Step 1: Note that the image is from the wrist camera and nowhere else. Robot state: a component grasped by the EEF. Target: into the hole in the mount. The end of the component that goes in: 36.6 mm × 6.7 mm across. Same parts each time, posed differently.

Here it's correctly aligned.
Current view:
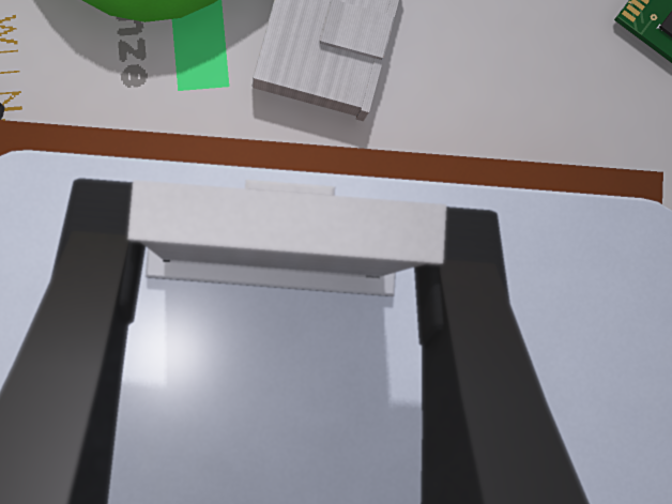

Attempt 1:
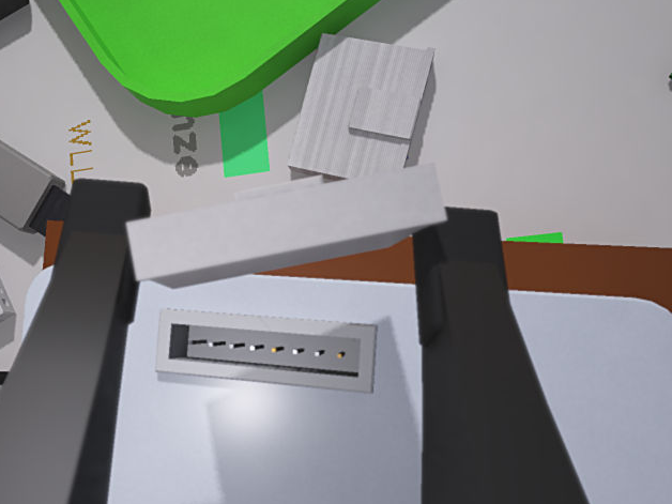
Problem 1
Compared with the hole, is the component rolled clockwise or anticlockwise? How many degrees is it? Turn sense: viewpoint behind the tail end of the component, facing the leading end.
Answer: Anticlockwise, 15 deg
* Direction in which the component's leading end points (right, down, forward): [0.02, 0.07, 1.00]

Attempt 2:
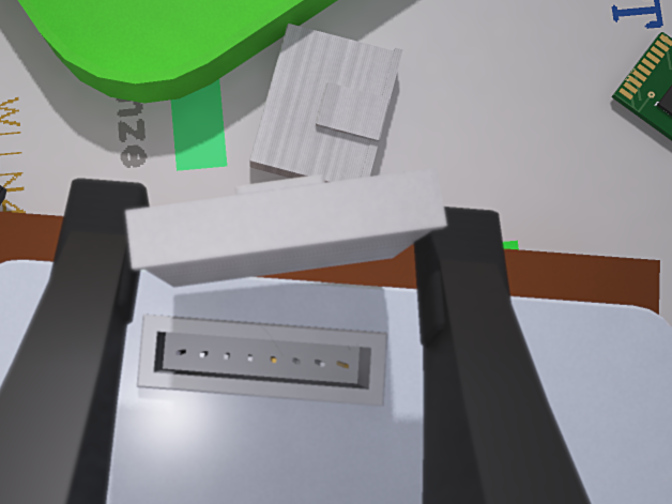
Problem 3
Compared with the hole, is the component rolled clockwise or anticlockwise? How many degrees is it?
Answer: Anticlockwise, 12 deg
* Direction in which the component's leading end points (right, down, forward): [0.04, 0.11, 0.99]

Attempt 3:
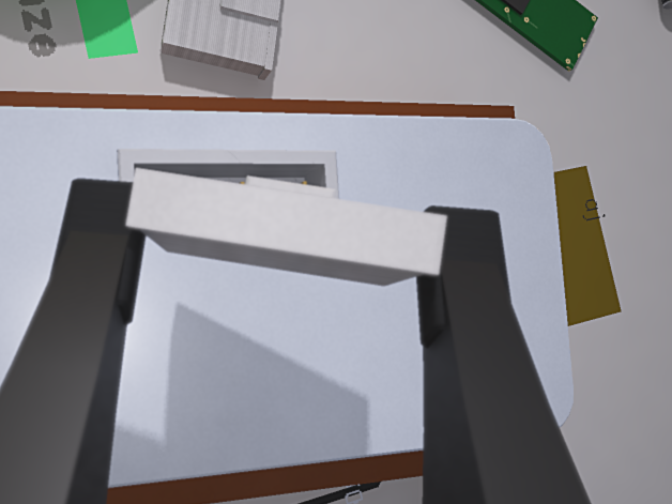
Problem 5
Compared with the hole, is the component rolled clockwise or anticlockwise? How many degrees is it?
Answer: Clockwise, 13 deg
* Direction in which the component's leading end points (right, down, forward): [0.02, 0.08, 1.00]

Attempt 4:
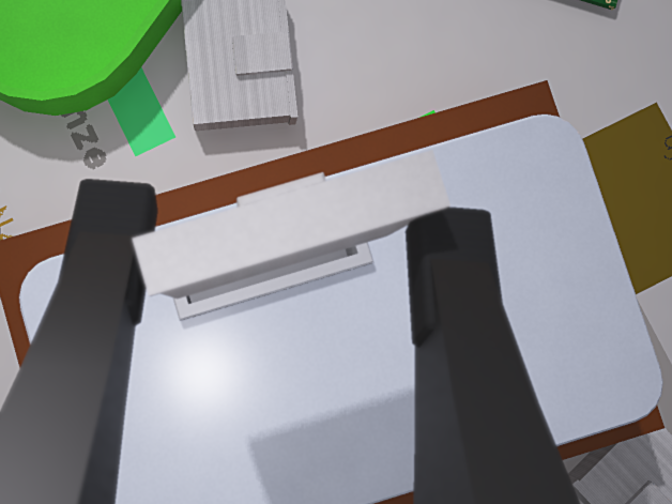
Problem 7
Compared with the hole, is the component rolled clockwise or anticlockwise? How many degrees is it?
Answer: 0 deg
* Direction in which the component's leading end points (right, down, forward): [-0.01, 0.07, 1.00]

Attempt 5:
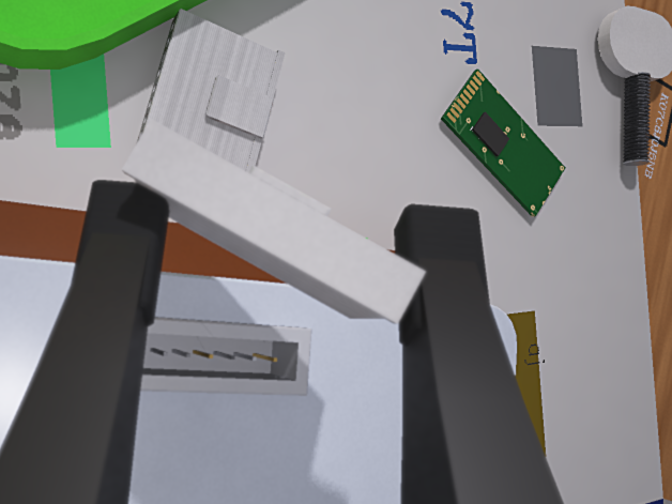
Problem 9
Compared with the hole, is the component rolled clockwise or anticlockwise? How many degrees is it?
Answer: Clockwise, 25 deg
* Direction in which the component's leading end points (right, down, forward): [-0.01, 0.07, 1.00]
